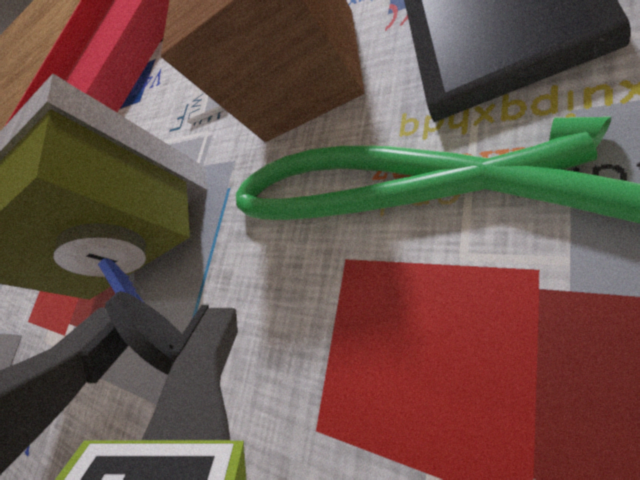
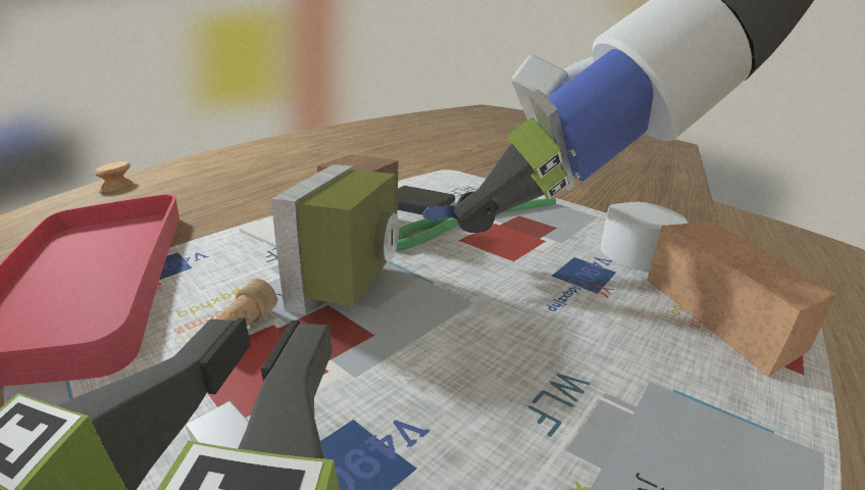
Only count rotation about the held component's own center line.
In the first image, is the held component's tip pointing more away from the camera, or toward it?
Away
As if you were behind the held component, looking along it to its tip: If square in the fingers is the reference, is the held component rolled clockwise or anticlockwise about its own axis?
Anticlockwise
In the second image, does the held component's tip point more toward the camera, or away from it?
Toward
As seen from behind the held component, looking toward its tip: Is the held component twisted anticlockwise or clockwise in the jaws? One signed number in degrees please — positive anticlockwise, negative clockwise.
+24
